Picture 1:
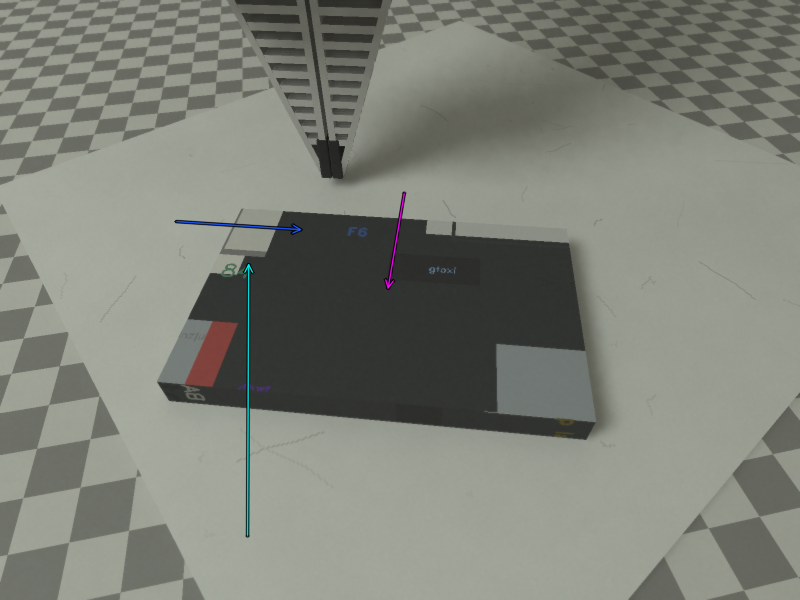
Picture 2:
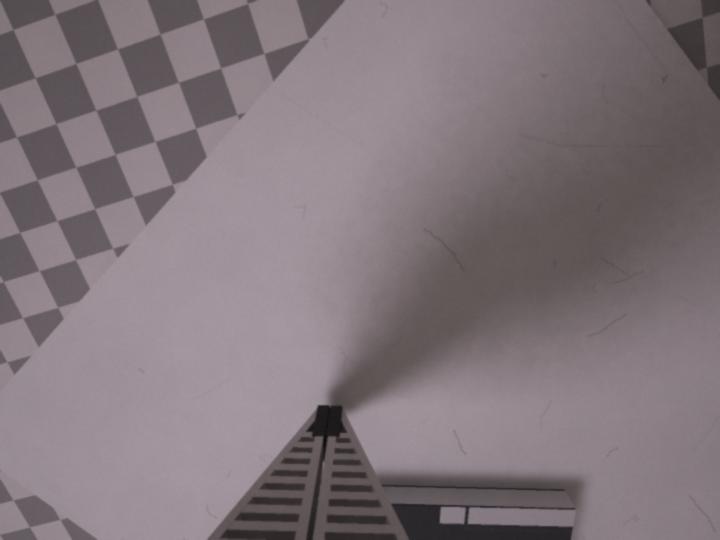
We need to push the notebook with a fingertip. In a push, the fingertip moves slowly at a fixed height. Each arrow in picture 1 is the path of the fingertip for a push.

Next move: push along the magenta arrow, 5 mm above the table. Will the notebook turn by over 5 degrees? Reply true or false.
false

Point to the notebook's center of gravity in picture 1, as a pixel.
(387, 306)
